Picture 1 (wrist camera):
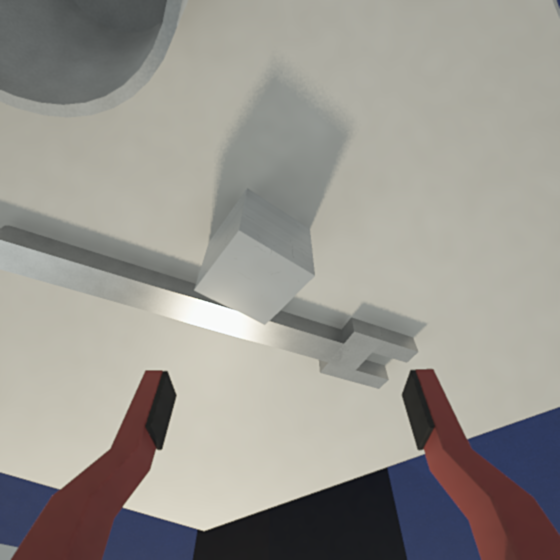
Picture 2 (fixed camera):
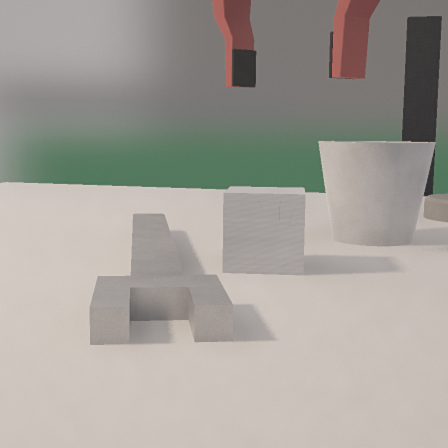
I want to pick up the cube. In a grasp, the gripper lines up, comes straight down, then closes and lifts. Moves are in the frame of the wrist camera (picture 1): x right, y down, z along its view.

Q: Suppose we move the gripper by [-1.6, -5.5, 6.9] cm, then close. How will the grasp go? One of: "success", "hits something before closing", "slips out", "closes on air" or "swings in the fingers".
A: success

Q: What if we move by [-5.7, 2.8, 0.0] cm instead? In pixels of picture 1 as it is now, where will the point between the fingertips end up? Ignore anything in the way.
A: [140, 454]

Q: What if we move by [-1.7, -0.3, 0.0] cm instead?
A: [244, 375]

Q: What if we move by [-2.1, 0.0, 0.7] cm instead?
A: [235, 376]

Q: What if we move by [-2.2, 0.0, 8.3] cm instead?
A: [249, 343]
